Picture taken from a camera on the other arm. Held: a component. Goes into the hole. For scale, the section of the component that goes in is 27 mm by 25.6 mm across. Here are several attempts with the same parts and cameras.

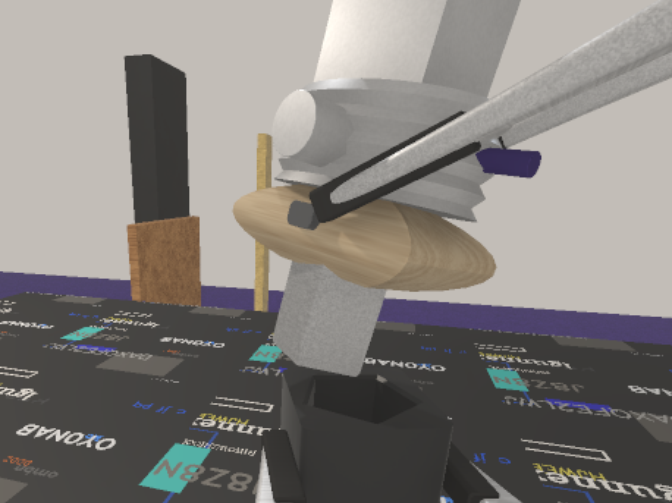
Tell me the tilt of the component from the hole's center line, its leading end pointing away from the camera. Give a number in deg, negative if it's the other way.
-4
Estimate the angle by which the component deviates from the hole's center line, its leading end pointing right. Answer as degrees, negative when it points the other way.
-12
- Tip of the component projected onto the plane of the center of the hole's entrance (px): [317, 381]

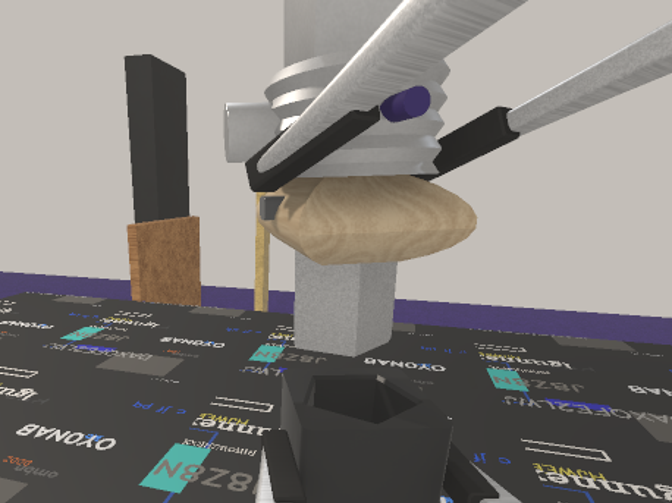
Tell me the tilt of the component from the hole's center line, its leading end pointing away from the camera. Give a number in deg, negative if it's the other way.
1
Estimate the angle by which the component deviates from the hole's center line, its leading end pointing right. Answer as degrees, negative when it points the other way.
2
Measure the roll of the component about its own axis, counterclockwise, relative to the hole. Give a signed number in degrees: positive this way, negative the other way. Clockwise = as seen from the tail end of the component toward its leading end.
4
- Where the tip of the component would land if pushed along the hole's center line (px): [334, 379]
